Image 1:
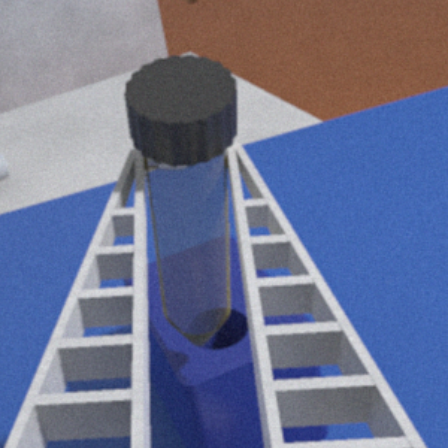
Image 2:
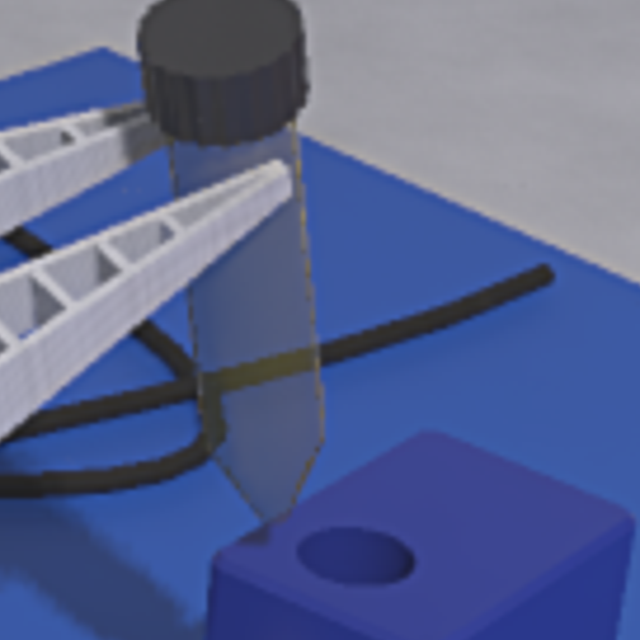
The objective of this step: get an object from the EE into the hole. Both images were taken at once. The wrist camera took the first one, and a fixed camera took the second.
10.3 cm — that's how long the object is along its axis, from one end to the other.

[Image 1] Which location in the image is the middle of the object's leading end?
(199, 339)
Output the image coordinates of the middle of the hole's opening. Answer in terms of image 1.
(218, 327)
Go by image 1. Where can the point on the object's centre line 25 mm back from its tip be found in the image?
(195, 292)
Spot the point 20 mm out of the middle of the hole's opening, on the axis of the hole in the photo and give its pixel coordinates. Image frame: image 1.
(208, 281)
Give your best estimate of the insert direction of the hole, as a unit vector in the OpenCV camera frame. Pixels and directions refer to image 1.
[0.19, 0.89, 0.41]
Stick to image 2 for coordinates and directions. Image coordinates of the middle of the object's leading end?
(274, 515)
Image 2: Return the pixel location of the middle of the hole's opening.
(356, 556)
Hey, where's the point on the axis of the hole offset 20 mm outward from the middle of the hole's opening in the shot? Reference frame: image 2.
(368, 457)
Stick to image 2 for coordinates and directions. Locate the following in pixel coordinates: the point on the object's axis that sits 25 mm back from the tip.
(262, 407)
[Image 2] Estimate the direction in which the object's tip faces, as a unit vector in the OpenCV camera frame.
[0.09, 0.64, 0.76]
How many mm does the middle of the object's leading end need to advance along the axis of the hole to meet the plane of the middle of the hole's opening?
9 mm
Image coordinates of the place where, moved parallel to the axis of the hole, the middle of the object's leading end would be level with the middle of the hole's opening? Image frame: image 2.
(269, 559)
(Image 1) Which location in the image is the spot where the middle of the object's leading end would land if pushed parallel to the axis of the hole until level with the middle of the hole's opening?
(203, 360)
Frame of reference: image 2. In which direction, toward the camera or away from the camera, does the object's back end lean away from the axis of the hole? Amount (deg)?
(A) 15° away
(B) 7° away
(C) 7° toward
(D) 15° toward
D
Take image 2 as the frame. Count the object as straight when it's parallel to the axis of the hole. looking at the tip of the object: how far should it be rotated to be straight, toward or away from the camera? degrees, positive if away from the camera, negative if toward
-15°
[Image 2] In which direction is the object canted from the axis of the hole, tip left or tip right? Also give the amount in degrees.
9° right
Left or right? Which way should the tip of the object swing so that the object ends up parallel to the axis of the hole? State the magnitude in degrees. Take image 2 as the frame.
9° left
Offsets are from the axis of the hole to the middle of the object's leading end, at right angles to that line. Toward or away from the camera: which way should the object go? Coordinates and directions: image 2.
Away from the camera
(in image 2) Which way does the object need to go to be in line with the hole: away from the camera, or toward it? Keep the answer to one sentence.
It needs to go away from the camera.
